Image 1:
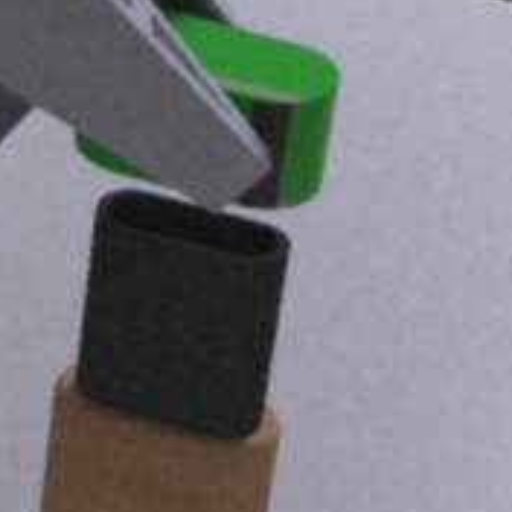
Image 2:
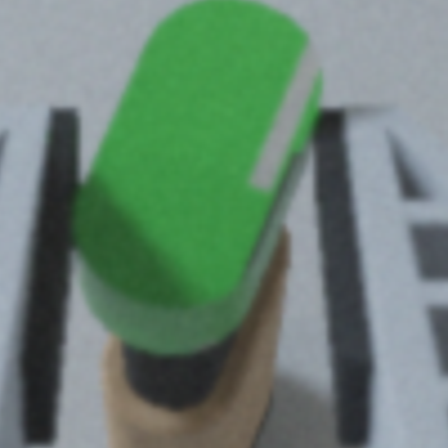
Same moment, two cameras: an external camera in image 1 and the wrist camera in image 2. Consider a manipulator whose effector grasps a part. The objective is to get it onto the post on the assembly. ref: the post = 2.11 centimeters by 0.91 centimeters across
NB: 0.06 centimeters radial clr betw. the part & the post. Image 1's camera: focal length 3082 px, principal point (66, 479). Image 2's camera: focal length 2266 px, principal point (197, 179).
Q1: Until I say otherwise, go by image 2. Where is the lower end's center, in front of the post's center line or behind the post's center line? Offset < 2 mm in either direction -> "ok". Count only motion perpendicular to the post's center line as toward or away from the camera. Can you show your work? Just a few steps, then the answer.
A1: Image 2: lower end at (196, 203), post at (199, 227)
Image 1: lower end at (197, 161), post at (193, 224)
Let g be the gap along the axis, d the offset away from image 2's camera, and s the offset to the right in image 2
s ≈ -0.2 mm
In image 2 it looks 2.0 mm out along the axis: 0.33 g + 0.94 d = 2.0
In image 1 it looks 6.5 mm out along the axis: 0.88 g + 0.04 d - 0.47 s = 6.5
Solving: g = 7.3 mm, d = -0.4 mm
Answer: ok

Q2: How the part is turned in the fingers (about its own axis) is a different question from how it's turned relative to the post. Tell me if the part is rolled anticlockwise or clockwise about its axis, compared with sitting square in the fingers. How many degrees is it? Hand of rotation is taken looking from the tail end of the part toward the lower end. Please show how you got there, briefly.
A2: Across its lower end, its midline runs from (115, 171) to (279, 234)
Square in the fingers, that would run from (108, 202) to (285, 203)
So it's rolled about 22° clockwise
Answer: clockwise, 22 degrees
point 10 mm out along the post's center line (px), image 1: (205, 139)
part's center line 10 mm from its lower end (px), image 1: (209, 74)
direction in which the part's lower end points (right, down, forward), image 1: [-0.10, 0.83, 0.55]
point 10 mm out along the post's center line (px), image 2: (200, 186)
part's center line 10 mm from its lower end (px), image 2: (199, 159)
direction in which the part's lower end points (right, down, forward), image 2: [-0.02, 0.35, 0.94]
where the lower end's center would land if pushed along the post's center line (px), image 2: (196, 232)
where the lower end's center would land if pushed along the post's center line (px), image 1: (189, 223)
